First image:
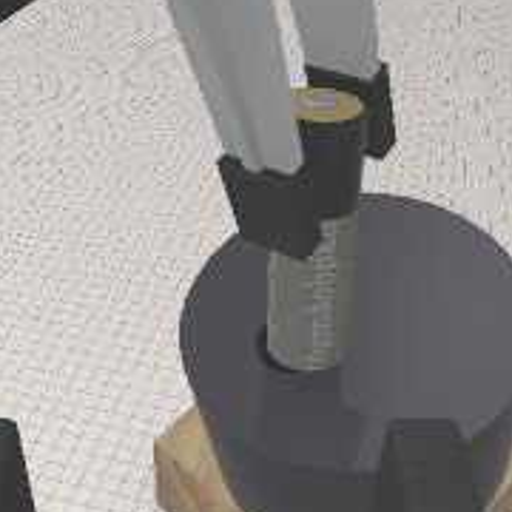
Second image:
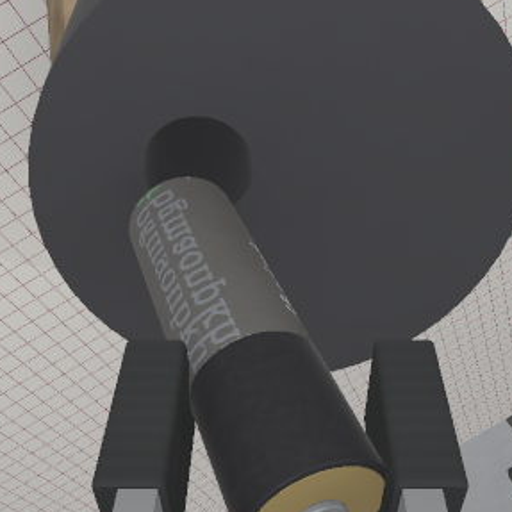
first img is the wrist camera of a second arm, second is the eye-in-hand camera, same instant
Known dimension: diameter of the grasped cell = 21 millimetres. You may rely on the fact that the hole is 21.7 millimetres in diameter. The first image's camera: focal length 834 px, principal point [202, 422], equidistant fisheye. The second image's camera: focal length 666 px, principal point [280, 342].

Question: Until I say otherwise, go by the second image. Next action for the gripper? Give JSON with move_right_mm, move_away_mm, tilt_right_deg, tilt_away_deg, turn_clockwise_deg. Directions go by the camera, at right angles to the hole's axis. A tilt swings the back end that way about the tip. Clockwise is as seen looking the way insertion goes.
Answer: {"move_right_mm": 3.2, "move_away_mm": -8.2, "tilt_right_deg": -15, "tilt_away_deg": 1, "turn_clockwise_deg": 0}
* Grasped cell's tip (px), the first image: [306, 346]
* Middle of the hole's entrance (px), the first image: [292, 341]
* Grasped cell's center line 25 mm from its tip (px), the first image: [311, 269]
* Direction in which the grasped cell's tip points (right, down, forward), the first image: [0.03, 0.71, 0.71]
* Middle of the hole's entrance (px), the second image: [198, 168]
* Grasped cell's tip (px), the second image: [182, 224]
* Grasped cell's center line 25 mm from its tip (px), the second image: [217, 300]
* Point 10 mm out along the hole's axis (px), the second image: [199, 195]
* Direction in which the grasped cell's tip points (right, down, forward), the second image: [-0.35, -0.65, 0.68]
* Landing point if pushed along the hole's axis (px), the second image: [182, 204]
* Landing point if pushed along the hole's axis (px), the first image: [308, 362]
